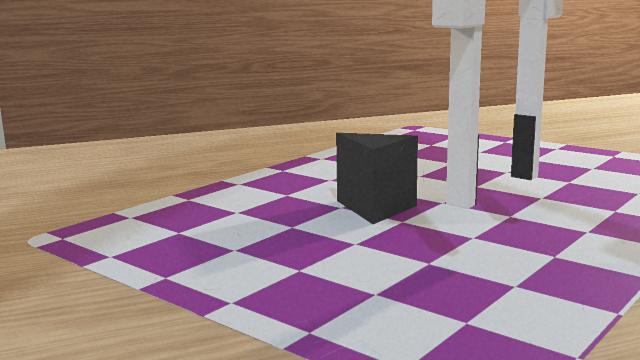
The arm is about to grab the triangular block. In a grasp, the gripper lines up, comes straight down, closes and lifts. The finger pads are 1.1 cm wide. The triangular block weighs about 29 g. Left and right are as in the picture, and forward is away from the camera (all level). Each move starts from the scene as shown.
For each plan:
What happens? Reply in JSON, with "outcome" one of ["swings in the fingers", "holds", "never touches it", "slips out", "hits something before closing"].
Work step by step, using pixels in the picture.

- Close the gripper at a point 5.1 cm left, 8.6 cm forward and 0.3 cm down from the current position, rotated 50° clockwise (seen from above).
Open fingertips: (326, 155) and (412, 154)
Their height above the table: 2.5 cm
Way in: clear.
Between the pads: nothing. They close 0.3 cm to the side of it.
Answer: {"outcome": "never touches it"}

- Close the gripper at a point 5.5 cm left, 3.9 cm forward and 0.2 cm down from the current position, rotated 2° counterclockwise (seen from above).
Open fingertips: (335, 185) and (393, 164)
Their height above the table: 2.6 cm
Way in: a finger hits the triangular block at (387, 138).
Answer: {"outcome": "hits something before closing"}

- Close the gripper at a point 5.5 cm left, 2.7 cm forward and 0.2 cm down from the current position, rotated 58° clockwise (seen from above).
Open fingertips: (318, 180) and (419, 183)
Their height above the table: 2.6 cm
Way in: clear.
Between the pads: nothing. They close 0.5 cm to the side of it.
Answer: {"outcome": "never touches it"}

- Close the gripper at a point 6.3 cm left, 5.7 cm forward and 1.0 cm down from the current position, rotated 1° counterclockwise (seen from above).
Open fingertips: (318, 190) and (377, 170)
Their height above the table: 1.8 cm
Way in: clear.
The fingers overlap it by 2.1 cm from their tips.
Width at the pads: 2.0 cm
Once gripped, the pads press on it about 25° from head-on.
Weight: about 29 g
Center of mass: (375, 174), 0.8 cm horizontally from the middle of where it's gripped
The pads can hold that.
Answer: {"outcome": "holds"}

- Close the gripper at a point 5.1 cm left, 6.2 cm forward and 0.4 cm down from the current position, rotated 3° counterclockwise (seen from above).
Open fingertips: (344, 175) and (397, 157)
Their height above the table: 2.4 cm
Way in: clear.
The fingers overlap it by 1.5 cm from their tips.
Width at the pads: 2.8 cm
Once gripped, the pads press on it about 25° from head-on.
Weight: about 29 g
Center of mass: (375, 174), 0.2 cm horizontally from the middle of where it's gripped
The pads can hold that.
Answer: {"outcome": "holds"}
